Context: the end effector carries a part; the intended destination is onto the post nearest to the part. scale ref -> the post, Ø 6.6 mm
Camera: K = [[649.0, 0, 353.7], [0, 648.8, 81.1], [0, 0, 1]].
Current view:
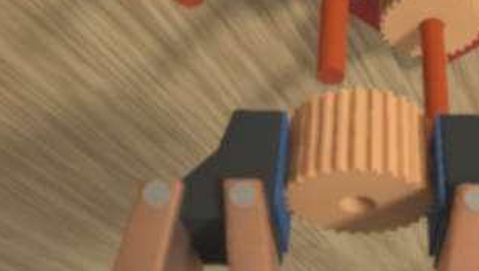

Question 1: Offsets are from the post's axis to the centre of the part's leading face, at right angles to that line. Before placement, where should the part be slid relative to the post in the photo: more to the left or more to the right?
It should be slid more to the left.
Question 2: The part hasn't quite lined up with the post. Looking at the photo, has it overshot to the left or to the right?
It has overshot to the right.
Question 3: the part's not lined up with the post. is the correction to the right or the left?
to the left
